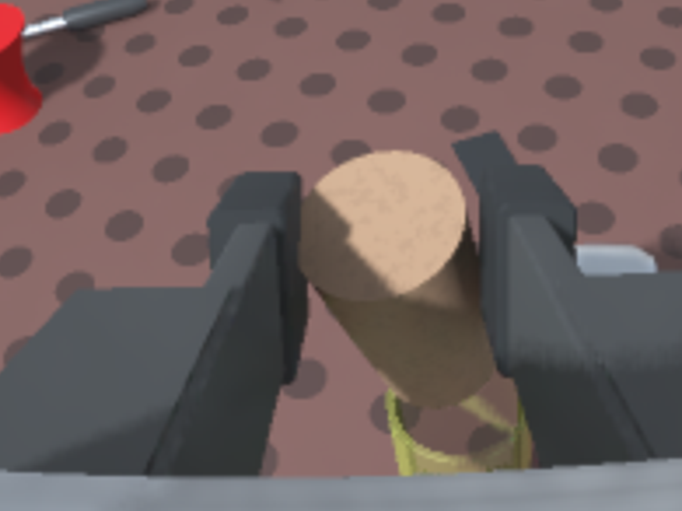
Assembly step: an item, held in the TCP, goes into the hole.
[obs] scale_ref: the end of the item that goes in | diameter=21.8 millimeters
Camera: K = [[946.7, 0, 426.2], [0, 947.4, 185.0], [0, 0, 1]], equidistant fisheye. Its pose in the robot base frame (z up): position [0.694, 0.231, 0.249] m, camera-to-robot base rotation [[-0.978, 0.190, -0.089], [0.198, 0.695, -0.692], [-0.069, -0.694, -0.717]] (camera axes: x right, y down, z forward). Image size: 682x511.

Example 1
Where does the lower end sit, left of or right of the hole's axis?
left
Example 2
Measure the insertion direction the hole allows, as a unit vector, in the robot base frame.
[0.00, 0.00, -1.00]
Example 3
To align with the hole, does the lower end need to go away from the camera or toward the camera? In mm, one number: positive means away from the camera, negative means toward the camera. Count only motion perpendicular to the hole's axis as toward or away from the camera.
-2.8
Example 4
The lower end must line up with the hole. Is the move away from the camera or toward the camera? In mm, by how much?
toward, 2.8 mm
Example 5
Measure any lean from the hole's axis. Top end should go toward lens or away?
away
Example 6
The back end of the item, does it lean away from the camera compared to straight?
No
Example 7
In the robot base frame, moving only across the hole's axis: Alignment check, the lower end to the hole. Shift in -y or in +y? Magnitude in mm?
+y, 3.2 mm
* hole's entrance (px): (459, 397)
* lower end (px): (439, 353)
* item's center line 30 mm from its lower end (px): (393, 256)
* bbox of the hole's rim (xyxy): [394, 343, 525, 454]
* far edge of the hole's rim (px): (454, 343)
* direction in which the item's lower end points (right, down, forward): [0.22, 0.58, 0.78]
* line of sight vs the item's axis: 29 deg
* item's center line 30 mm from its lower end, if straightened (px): (426, 231)
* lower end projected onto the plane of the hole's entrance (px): (442, 384)
